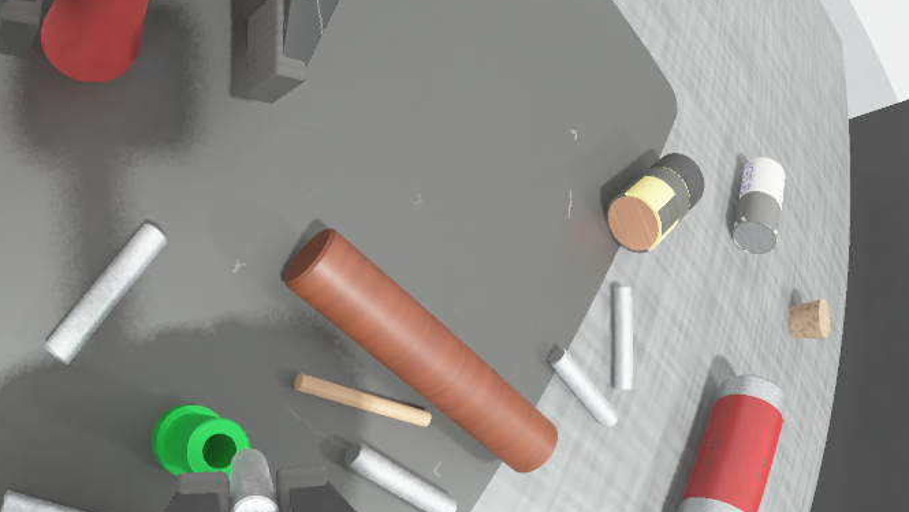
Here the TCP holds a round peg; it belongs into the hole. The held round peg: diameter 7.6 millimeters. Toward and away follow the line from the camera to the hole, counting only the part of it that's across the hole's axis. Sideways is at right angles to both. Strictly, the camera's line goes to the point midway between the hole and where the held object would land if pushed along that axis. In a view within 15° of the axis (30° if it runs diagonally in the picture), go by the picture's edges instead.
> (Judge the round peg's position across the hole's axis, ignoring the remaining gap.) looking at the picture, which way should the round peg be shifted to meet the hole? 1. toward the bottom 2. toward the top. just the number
2
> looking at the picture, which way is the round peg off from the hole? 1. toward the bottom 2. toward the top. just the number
1
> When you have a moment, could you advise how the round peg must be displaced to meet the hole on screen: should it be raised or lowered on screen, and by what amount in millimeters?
Raised, 1.0 mm
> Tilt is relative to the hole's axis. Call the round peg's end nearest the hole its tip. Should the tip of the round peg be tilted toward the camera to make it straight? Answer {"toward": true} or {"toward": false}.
{"toward": true}
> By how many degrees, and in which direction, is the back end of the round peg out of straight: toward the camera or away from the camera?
18°, toward the camera
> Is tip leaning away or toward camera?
away
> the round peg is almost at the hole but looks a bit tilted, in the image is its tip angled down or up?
its tip is angled up.
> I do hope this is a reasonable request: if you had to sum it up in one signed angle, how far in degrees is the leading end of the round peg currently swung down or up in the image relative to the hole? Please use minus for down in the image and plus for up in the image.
+11°
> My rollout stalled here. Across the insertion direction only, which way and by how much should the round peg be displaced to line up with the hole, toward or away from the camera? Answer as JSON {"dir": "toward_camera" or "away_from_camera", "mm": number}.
{"dir": "toward_camera", "mm": 3.2}
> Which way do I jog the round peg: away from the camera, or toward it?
toward
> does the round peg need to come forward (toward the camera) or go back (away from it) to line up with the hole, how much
forward, 3.2 mm
